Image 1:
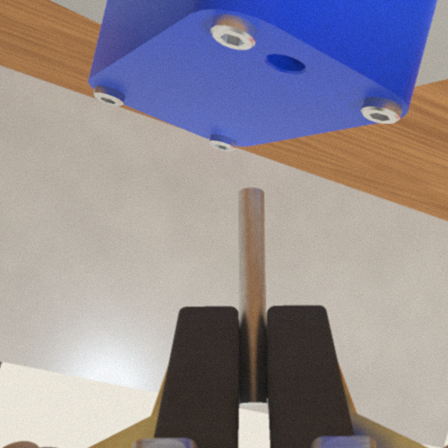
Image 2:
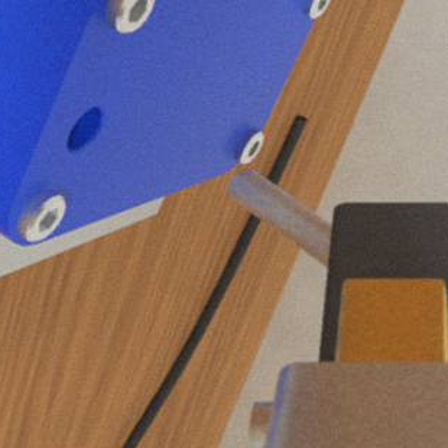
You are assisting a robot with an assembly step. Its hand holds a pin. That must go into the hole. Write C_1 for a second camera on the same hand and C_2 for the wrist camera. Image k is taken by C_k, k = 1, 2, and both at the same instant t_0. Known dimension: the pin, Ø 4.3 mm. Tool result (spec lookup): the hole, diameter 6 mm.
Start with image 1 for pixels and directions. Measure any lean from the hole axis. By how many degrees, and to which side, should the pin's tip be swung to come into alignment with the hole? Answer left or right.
14 degrees, right
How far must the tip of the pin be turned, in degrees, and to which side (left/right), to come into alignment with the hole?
14 degrees, right
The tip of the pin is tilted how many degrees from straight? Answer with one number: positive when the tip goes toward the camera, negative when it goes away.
-15°
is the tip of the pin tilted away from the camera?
yes
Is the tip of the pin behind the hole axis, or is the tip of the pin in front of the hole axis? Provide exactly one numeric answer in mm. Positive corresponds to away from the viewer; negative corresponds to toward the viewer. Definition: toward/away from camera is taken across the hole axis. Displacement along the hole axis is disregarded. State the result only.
5.6
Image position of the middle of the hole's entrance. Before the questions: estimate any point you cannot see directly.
(285, 64)
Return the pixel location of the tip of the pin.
(251, 193)
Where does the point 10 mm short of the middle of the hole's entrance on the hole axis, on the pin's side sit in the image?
(268, 129)
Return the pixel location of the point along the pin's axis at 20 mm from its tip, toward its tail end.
(252, 313)
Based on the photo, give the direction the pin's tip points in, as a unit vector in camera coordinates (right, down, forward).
[-0.01, -0.98, 0.19]
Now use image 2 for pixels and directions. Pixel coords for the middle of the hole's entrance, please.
(86, 130)
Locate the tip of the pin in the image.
(242, 183)
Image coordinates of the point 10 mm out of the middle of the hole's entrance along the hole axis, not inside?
(152, 171)
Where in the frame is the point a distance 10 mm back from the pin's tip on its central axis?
(298, 223)
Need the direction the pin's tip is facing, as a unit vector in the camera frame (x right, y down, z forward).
[-0.74, -0.41, 0.53]
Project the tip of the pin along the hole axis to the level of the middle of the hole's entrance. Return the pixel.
(118, 107)
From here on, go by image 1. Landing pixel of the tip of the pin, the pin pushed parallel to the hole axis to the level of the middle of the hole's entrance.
(280, 77)
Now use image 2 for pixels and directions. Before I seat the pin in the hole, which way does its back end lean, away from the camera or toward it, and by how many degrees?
Toward the camera, by 20 degrees.
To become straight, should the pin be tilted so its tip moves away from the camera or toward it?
It should be tilted so its tip moves toward the camera.
